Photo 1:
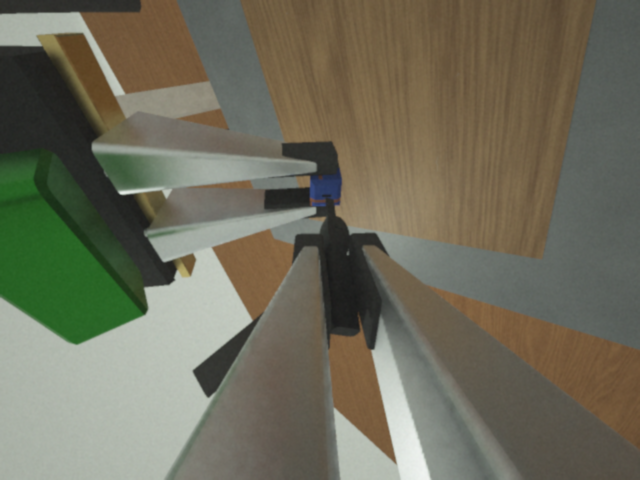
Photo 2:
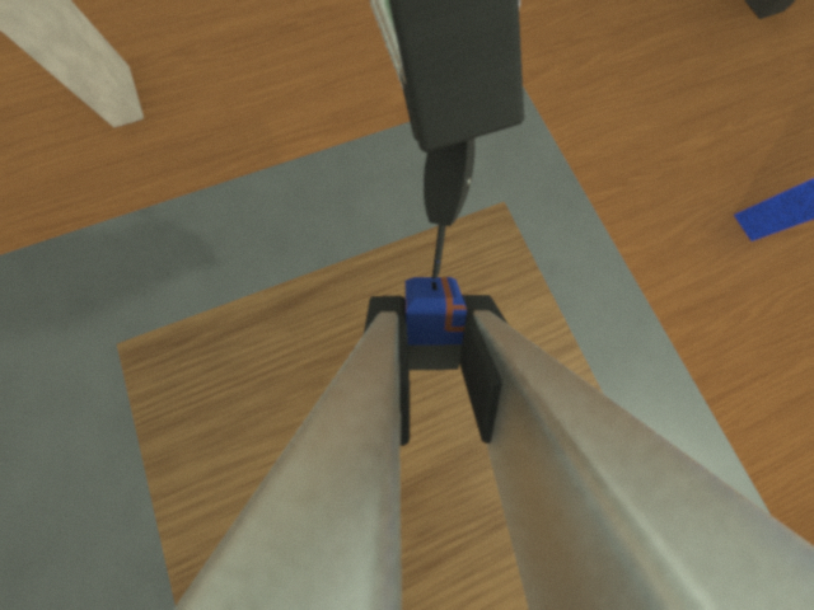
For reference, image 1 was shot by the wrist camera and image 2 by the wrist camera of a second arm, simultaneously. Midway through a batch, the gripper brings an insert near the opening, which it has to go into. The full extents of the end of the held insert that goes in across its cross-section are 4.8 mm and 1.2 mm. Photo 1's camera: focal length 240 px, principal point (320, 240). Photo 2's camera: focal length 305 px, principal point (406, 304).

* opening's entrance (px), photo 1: (326, 195)
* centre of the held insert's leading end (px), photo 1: (329, 199)
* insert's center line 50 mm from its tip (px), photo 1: (339, 284)
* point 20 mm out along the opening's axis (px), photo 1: (329, 220)
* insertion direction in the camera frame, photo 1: [-0.04, -0.68, 0.73]
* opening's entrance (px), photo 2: (434, 286)
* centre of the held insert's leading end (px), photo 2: (435, 275)
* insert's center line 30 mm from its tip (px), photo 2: (451, 156)
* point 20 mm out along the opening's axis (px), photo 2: (438, 214)
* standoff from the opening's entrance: 2.7 mm
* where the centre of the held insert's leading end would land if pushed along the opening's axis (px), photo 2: (435, 284)
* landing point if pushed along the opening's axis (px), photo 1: (329, 196)
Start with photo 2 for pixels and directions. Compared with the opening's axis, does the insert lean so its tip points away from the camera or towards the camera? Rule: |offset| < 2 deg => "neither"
neither
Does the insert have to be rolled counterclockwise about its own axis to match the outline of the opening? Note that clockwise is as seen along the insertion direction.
yes
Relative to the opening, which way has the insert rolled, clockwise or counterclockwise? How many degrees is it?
clockwise, 23 deg
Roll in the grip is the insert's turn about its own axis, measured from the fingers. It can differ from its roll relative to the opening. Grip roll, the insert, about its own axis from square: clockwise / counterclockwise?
clockwise
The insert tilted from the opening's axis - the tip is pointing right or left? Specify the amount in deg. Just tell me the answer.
left, 4 deg
